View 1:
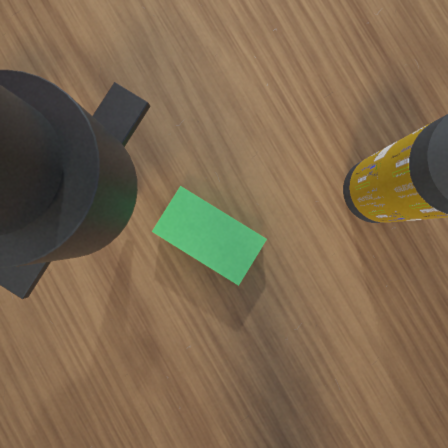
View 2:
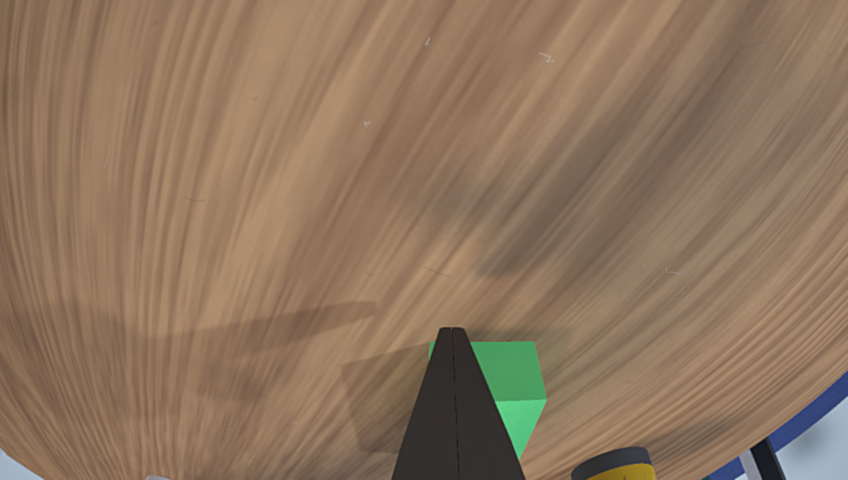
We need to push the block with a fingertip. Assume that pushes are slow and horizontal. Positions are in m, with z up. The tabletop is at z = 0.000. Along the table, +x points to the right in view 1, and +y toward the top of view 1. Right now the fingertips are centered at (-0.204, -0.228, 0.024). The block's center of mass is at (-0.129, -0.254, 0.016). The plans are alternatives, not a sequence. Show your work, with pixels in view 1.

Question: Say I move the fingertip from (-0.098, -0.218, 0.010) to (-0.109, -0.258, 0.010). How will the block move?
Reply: Center of mass: (210, 235)
Path: (243, 197) to (232, 240)
Looking along the push, its line passes 0.021 m left of the center of mass.
Pushing on the left turns it clockwise.
Answer: It slides, and turns clockwise by about 30° (seen from above).

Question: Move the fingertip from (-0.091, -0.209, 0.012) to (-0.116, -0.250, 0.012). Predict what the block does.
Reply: Center of mass: (210, 235)
Path: (251, 187) to (224, 230)
Looking along the push, its line passes 0.009 m left of the center of mass.
Pushing on the left turns it clockwise.
Answer: It slides, and turns clockwise by about 10° (seen from above).
